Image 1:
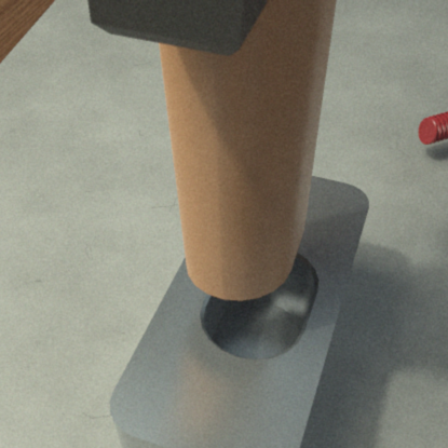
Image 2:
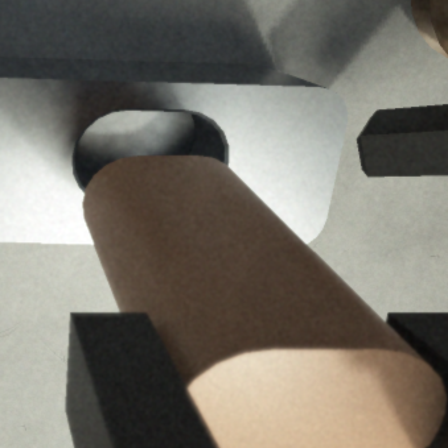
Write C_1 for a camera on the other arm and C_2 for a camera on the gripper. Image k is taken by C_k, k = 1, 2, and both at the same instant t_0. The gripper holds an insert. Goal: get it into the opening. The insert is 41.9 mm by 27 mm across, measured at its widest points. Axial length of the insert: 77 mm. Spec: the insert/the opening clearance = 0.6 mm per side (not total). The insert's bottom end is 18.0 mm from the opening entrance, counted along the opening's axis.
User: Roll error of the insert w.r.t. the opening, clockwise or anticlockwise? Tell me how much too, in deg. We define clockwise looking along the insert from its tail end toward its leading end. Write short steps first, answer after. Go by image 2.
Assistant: Across its leading end, its midline runs from (83, 203) to (240, 203)
Matched to the opening, that would run from (83, 201) to (239, 205)
So it's rolled about 2° anticlockwise
Answer: anticlockwise, 2 deg
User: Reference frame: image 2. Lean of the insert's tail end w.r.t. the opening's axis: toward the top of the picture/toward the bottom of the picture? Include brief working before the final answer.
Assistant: Leading end at (161, 203)
50 mm back along its center line: (236, 316)
If it were straight, that would be at (237, 298)
The difference has a component of 18.1 px toward the bottom of the picture
At about 4.68 px/mm, that's 18.1 / 4.68 = 3.9 mm
Its tail end leans asin(3.9 / 50) = 4° that way, so its leading end points toward the top of the picture
Answer: down
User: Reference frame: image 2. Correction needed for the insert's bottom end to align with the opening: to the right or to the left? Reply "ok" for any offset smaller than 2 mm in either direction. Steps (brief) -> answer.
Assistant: Leading end at (161, 203), opening at (150, 160)
Gap along the axis ≈ 18.0 mm
Pushed straight in, it lands at (143, 181)
Its miss has a component of 5.2 px to the left
Scale that way ≈ 3.49 px/mm
Offset = 5.2 / 3.49 = 1.5 mm
Answer: ok
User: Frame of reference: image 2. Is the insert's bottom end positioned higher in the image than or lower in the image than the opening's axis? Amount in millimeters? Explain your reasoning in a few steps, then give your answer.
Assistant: Leading end at (161, 203), opening at (150, 160)
Gap along the axis ≈ 18.0 mm
Pushed straight in, it lands at (143, 181)
Its miss has a component of 20.8 px toward the bottom of the picture
Scale that way ≈ 3.32 px/mm
Offset = 20.8 / 3.32 = 6.3 mm
Answer: lower, 6.3 mm
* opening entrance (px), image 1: (260, 297)
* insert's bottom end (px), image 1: (246, 241)
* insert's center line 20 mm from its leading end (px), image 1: (247, 172)
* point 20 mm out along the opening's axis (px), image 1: (269, 244)
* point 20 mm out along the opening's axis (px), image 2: (171, 183)
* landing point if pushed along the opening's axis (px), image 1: (241, 288)
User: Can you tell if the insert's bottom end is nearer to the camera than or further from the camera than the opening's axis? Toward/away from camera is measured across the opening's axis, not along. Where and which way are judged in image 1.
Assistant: further
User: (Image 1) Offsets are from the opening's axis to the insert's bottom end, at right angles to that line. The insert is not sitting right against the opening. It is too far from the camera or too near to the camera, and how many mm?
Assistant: Too far from the camera, by 2.5 mm.
